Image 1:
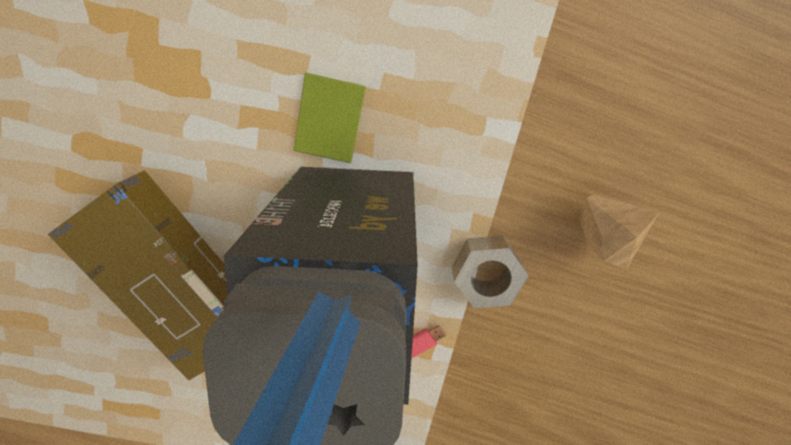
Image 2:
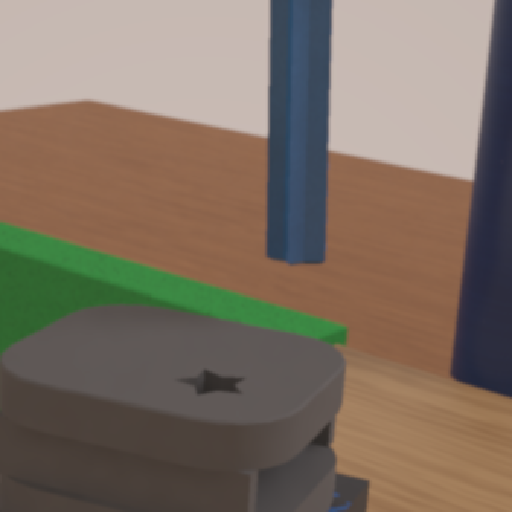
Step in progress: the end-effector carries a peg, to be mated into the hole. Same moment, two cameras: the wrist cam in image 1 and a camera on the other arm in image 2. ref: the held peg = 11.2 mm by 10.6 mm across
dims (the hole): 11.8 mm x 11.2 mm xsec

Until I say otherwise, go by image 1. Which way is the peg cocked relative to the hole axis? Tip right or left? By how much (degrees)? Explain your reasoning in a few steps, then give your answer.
Tip at (335, 311)
30 mm back along its center line: (293, 405)
If it were straight, that would be at (308, 412)
The difference has a component of 16.0 px left
At about 6.47 px/mm, that's 16.0 / 6.47 = 2.5 mm
Its tail end leans asin(2.5 / 30) = 5° that way, so its tip points right
Final answer: right, 5 degrees
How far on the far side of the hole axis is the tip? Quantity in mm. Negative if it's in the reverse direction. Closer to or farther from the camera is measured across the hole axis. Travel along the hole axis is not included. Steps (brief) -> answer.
Image 1: tip at (335, 311), hole at (343, 418)
Image 2: tip at (298, 261), hole at (213, 382)
Let g be the gap along the axis, d the offset away from image 1's camera, and s the offset to the right in image 1
s ≈ -7.0 mm
In image 1 it looks -20.6 mm out along the axis: 0.69 g + 0.73 d + 0.03 s = -20.6
In image 2 it looks 22.7 mm out along the axis: 0.93 g - 0.3 d - 0.18 s = 22.7
Solving: g = 10.8 mm, d = -38.1 mm
Final answer: -38.1
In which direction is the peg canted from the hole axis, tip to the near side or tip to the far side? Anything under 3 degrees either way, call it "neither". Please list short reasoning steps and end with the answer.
If it were straight, the peg would be seen about 32° from end-on
It's seen about 31° from end-on
Its tail end leans 32 - 31 = 1° to the near side, so its tip points to the far side
Final answer: neither
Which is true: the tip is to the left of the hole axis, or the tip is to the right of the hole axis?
left
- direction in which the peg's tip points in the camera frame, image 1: [0.10, -0.31, 0.95]
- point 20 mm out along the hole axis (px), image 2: (220, 259)
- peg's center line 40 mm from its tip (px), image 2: (303, 30)
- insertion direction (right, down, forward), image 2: [-0.06, 0.94, 0.34]
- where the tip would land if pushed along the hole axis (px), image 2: (293, 317)
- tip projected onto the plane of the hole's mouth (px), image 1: (341, 287)
